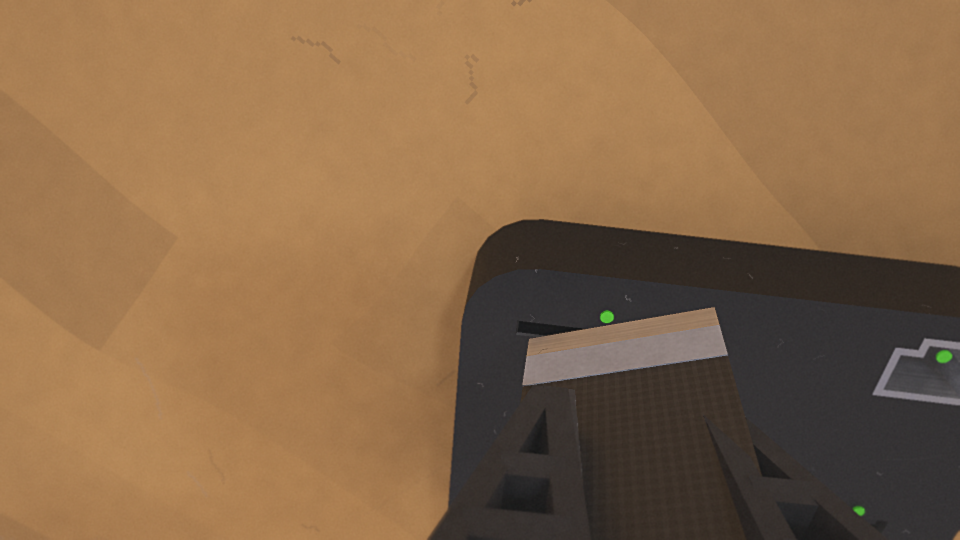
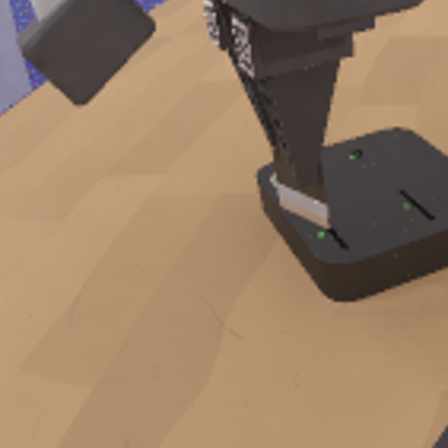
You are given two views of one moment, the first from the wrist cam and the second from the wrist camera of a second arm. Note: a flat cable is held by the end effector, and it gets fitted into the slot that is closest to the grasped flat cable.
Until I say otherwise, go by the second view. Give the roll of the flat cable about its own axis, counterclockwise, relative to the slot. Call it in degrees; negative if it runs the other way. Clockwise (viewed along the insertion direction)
22
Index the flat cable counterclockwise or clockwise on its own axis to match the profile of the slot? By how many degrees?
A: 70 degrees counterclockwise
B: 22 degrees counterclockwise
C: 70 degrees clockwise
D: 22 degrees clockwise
D
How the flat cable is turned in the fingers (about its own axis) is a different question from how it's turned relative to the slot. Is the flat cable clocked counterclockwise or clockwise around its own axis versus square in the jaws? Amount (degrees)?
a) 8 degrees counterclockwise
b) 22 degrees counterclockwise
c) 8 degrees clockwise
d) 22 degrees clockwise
b
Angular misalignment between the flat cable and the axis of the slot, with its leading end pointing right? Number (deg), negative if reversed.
-1
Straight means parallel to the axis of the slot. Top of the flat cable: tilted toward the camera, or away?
Toward
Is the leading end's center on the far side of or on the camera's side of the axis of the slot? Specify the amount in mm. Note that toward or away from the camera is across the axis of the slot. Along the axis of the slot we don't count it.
2.6 mm to the camera's side
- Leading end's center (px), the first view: (618, 326)
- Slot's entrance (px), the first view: (602, 337)
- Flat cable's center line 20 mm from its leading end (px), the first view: (624, 431)
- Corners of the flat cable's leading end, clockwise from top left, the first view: (530, 338), (713, 307), (714, 313), (531, 344)
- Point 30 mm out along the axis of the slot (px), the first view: (617, 492)
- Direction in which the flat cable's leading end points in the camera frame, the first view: [0.14, -0.50, 0.85]
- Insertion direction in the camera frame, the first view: [0.09, -0.51, 0.86]
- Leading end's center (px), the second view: (304, 216)
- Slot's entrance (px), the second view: (332, 231)
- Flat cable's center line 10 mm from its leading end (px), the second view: (301, 192)
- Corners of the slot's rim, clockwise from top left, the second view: (316, 217), (321, 215), (349, 247), (344, 249)
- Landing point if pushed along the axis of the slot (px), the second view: (308, 239)
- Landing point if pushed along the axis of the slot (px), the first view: (613, 288)
